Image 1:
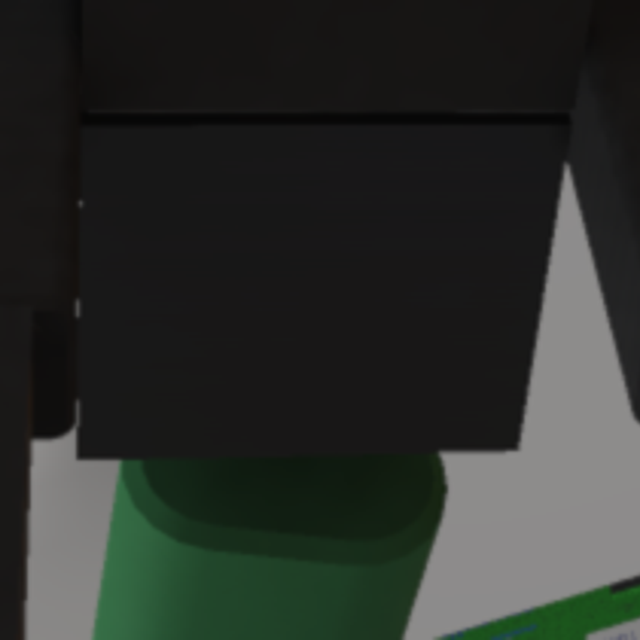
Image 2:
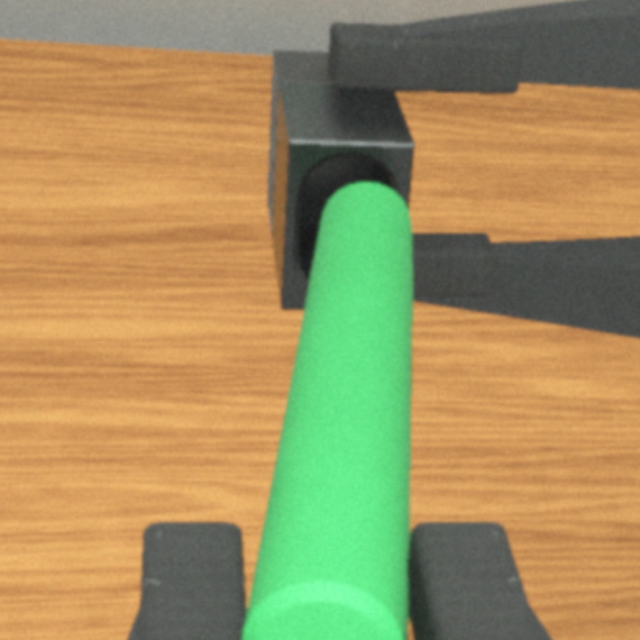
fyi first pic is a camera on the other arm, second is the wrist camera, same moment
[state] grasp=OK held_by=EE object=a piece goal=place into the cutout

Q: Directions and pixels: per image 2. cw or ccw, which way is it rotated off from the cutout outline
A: ccw

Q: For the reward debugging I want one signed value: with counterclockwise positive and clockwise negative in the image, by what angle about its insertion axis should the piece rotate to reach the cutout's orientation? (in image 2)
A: -6°

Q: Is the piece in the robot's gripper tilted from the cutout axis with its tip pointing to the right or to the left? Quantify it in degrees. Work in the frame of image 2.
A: Right, 7°

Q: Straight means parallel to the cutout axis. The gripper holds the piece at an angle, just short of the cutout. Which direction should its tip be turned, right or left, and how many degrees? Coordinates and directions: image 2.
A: Left, 7 degrees

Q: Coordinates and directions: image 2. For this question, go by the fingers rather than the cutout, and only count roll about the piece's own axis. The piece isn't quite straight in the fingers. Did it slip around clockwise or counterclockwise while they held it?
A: It slipped around counterclockwise, 6 degrees.

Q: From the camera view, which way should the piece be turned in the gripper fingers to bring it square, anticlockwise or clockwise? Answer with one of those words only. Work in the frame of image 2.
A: clockwise

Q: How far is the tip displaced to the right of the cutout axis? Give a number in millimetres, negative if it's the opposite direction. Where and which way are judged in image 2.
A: 2.4

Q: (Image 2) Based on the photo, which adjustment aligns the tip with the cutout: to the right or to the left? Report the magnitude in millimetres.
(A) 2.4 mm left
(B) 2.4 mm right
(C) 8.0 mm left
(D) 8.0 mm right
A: A

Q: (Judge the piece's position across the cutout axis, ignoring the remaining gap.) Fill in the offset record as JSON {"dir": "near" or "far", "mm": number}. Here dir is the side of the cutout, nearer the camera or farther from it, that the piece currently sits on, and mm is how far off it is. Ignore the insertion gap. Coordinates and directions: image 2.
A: {"dir": "far", "mm": 0.9}

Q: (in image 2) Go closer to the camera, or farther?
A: Closer.

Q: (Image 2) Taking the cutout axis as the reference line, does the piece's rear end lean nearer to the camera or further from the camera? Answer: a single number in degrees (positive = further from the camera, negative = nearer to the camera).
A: -6
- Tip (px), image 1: [287, 461]
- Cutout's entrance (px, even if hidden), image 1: [290, 349]
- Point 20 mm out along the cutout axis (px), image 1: [274, 540]
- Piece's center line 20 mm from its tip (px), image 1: [252, 610]
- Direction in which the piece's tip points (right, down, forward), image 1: [0.17, -0.74, -0.65]
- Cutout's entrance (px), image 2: [346, 229]
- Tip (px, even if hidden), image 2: [367, 252]
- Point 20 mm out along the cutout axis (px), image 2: [358, 282]
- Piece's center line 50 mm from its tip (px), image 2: [354, 386]
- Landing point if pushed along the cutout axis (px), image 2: [362, 231]
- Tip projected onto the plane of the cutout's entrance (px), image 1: [295, 377]
